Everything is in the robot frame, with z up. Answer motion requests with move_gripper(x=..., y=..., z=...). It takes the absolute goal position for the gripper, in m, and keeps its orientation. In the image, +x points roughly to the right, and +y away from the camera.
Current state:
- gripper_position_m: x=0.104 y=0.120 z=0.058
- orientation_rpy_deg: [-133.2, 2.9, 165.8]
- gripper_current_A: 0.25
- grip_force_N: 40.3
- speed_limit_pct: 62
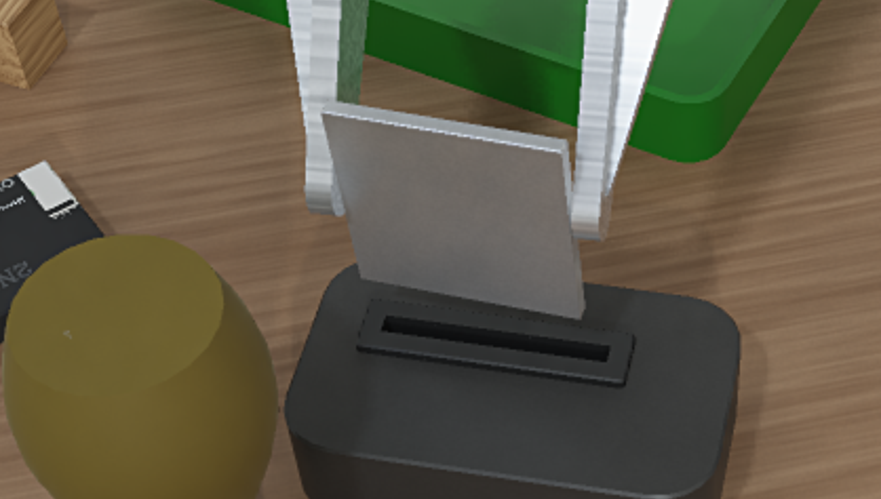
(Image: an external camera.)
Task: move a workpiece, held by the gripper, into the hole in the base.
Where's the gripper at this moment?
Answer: x=0.104 y=0.120 z=0.058
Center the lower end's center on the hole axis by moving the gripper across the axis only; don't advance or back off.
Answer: move_gripper(x=0.108, y=0.119, z=0.058)
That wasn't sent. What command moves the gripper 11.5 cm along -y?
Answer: move_gripper(x=0.104, y=0.005, z=0.058)
